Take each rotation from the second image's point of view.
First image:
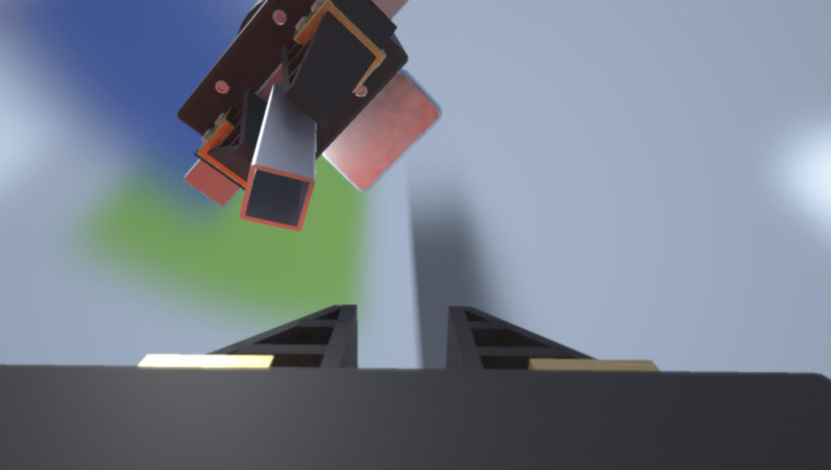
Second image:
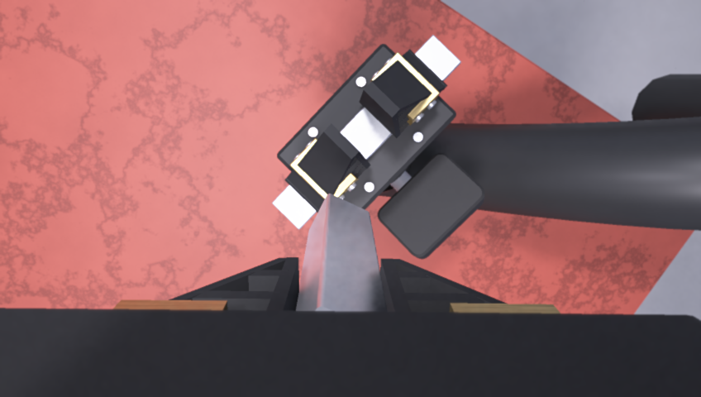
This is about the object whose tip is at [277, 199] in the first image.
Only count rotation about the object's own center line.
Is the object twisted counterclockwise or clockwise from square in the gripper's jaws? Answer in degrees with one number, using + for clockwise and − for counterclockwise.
25
